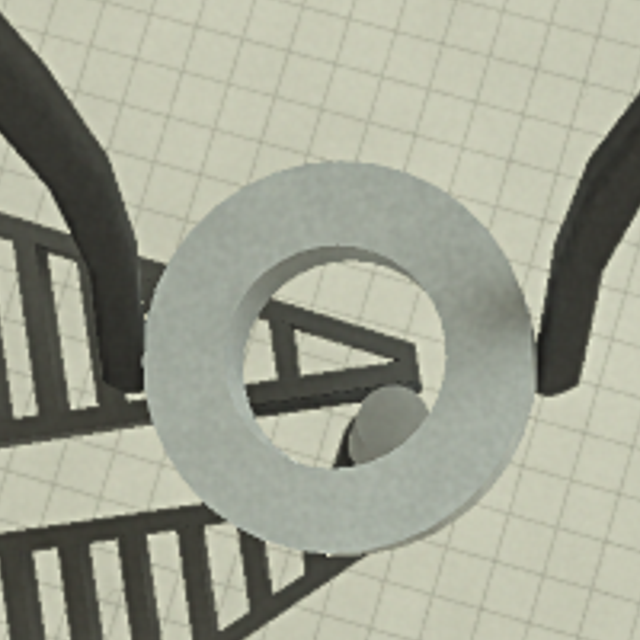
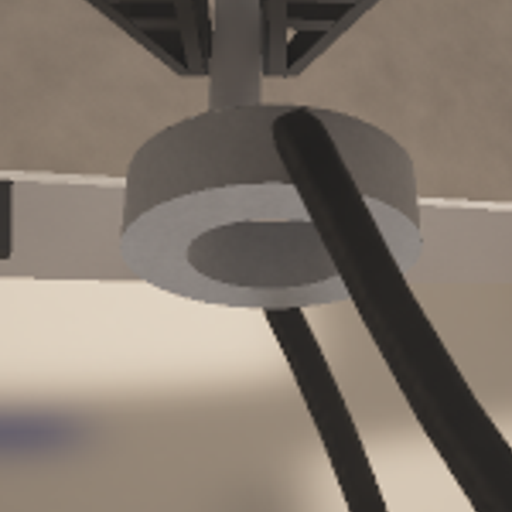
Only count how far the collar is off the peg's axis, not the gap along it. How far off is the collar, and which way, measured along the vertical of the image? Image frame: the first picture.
4.2 mm toward the top
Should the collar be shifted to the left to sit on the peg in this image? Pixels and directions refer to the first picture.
No
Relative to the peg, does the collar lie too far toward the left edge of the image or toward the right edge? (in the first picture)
It lies too far toward the left edge.
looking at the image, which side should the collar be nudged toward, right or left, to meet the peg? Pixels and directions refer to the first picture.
right
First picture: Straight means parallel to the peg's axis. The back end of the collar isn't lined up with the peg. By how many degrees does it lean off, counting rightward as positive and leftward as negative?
-9°
